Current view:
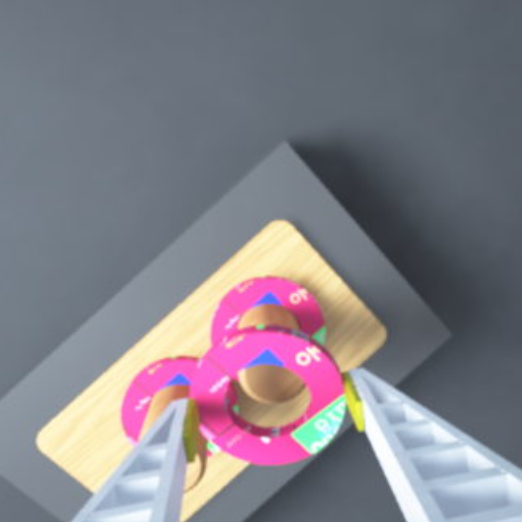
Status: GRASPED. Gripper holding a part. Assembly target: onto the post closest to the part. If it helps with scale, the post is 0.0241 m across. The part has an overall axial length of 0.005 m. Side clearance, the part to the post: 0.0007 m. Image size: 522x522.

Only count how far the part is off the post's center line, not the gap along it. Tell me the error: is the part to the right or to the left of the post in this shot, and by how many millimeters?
To the left, 3 millimeters
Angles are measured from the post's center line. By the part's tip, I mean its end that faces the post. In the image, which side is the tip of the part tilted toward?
Right
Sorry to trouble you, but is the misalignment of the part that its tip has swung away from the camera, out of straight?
No
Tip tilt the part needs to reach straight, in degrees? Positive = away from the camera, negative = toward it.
+7°
